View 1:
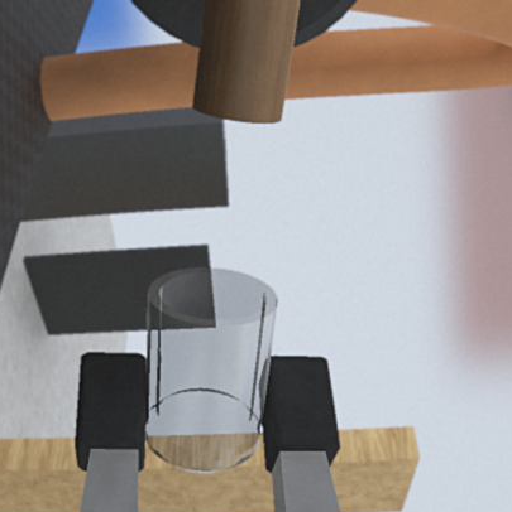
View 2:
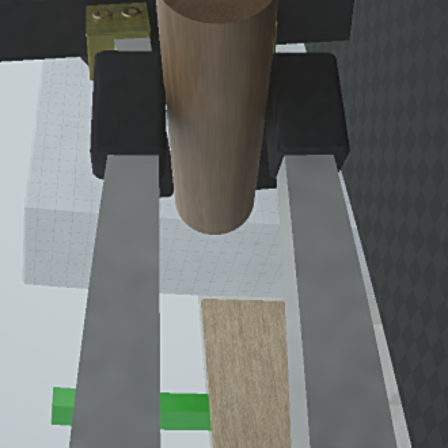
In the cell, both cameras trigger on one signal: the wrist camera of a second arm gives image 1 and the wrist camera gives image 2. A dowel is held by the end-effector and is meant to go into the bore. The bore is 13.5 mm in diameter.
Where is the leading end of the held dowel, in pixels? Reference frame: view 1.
(237, 112)

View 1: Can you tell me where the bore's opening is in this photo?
(213, 294)

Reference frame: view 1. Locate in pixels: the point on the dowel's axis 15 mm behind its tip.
(250, 11)

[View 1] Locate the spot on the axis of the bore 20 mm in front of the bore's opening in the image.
(223, 139)

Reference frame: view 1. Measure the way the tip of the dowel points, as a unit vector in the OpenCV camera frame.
[-0.09, 0.84, 0.54]

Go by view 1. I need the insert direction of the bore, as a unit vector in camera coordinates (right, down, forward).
[-0.02, 0.84, 0.54]

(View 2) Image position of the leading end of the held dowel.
(214, 198)

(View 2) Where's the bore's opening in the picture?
(214, 132)

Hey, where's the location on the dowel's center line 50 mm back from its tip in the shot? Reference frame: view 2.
(217, 9)

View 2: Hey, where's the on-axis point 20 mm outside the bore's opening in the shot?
(223, 78)

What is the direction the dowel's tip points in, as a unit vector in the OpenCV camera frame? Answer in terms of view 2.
[0.06, 0.56, 0.82]

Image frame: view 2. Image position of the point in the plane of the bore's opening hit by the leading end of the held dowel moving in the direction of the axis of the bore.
(206, 238)

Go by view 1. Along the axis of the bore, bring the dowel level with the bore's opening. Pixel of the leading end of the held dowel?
(229, 230)

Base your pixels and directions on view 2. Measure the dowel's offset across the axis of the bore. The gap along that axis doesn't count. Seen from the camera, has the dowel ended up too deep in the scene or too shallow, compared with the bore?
Too shallow

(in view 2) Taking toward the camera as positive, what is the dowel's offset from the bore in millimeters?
23 mm

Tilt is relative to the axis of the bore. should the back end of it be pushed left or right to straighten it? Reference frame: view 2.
right

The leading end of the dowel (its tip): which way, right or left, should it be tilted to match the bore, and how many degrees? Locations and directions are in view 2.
Left, 4°

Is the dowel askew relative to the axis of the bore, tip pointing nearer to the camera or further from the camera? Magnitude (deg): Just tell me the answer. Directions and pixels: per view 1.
0 degrees

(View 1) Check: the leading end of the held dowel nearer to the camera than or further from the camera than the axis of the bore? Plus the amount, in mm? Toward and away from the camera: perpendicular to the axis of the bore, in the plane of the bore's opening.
further, 23 mm

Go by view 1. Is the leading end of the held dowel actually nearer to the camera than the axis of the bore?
no
